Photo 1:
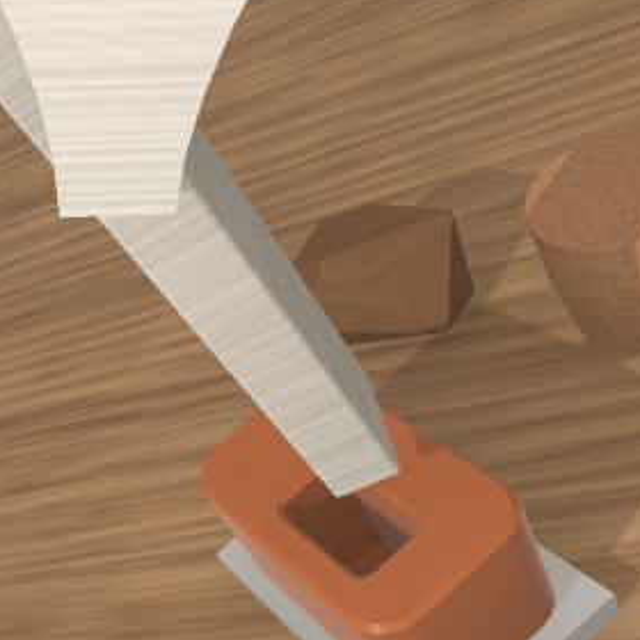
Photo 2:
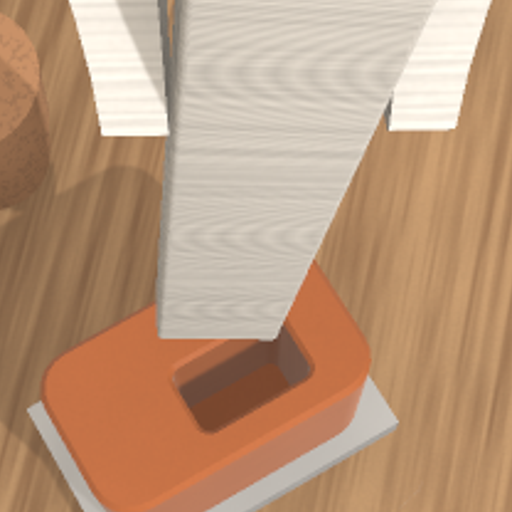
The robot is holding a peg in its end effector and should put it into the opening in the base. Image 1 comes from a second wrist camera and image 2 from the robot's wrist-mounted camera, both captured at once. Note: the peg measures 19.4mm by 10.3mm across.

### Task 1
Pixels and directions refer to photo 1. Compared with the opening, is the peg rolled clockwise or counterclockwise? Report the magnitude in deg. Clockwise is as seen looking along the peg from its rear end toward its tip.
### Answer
29° clockwise

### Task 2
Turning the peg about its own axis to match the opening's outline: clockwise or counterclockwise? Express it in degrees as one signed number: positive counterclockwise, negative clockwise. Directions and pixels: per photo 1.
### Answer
29

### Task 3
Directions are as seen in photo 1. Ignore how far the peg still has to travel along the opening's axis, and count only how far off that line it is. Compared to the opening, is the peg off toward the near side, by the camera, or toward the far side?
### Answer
Toward the far side, 2.6 mm.

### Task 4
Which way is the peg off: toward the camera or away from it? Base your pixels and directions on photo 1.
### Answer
Away from the camera, 2.6 mm.

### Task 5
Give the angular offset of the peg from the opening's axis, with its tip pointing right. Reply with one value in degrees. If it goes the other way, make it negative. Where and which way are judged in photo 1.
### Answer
5

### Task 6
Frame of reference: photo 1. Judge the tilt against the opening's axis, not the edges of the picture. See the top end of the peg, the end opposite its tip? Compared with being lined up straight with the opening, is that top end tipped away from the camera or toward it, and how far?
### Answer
Toward the camera, 5 degrees.

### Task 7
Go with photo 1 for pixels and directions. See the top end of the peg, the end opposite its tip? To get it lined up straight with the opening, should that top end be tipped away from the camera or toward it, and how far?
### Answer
Away from the camera, 5 degrees.
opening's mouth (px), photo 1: (346, 515)
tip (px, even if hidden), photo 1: (354, 438)
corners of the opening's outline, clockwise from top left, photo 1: (276, 508), (331, 457), (423, 523), (362, 578)
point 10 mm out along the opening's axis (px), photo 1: (325, 480)
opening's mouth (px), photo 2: (241, 371)
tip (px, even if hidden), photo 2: (216, 310)
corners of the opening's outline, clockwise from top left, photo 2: (167, 372), (276, 310), (314, 371), (204, 433)
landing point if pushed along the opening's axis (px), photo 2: (219, 337)
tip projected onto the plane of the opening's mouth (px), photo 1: (379, 484)

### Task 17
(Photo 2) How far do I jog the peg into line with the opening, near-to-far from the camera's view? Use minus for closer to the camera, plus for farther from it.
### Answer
-6.6 mm

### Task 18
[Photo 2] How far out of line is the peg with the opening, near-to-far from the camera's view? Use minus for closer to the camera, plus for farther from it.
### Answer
+6.6 mm

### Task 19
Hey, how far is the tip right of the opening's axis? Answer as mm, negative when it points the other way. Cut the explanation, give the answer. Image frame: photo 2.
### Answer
-3.4

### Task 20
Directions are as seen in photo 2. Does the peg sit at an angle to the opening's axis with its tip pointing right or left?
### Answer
left

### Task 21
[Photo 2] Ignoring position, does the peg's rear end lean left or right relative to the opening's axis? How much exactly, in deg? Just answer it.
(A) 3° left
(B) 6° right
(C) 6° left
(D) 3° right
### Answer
B
